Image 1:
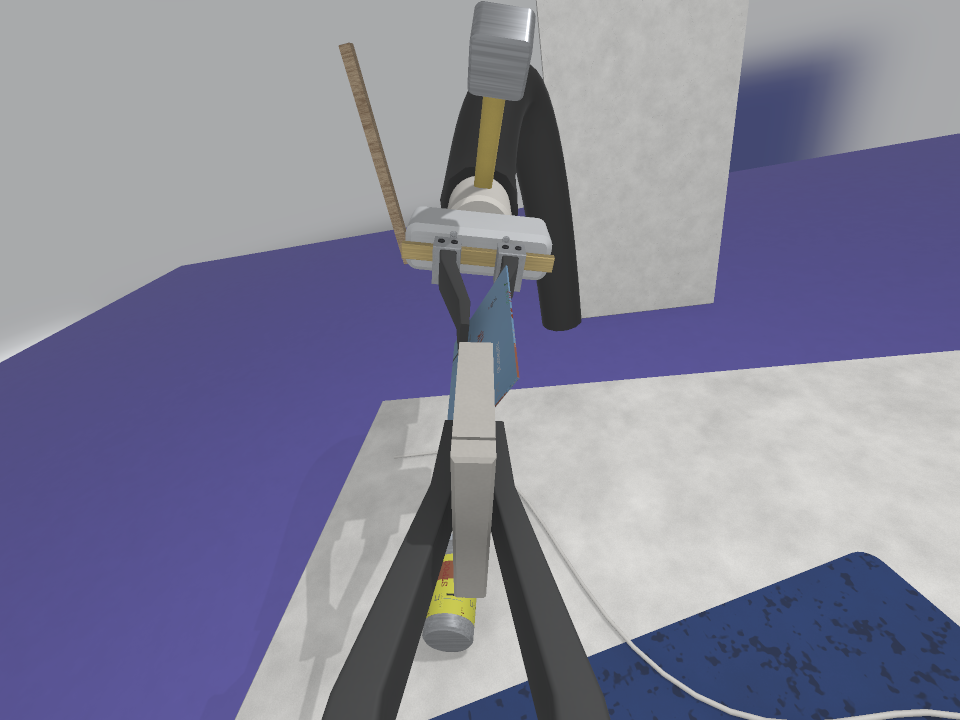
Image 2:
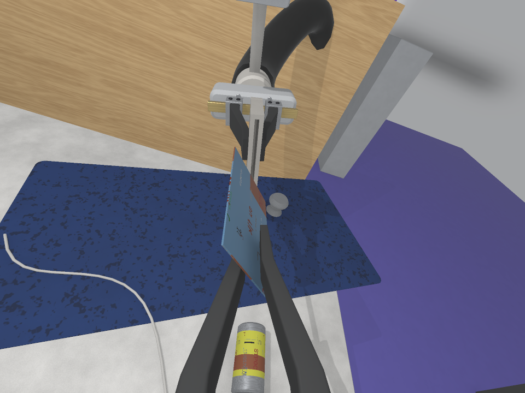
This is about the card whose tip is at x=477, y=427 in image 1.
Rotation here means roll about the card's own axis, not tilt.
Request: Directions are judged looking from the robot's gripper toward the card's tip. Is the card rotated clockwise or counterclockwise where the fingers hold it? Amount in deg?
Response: Counterclockwise, 24 degrees
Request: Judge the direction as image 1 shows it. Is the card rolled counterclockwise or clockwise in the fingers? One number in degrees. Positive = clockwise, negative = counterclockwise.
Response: 24
